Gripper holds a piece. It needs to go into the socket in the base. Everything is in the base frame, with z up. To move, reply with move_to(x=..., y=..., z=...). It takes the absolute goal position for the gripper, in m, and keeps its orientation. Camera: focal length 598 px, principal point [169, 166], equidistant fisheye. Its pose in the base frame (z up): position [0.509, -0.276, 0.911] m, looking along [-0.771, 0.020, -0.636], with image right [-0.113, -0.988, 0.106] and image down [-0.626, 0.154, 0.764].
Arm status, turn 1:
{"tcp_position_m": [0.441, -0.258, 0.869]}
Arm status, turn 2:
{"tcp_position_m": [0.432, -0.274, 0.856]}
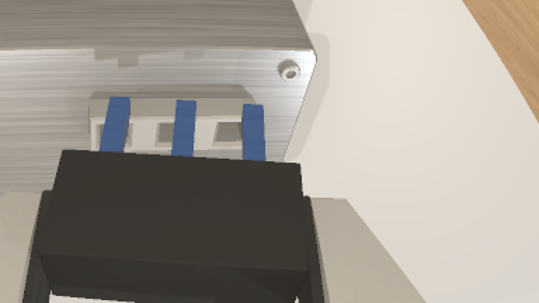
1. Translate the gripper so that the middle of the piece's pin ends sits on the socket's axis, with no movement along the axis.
move_to(x=0.420, y=-0.271, z=0.856)

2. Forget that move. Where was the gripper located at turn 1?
[0.441, -0.258, 0.869]
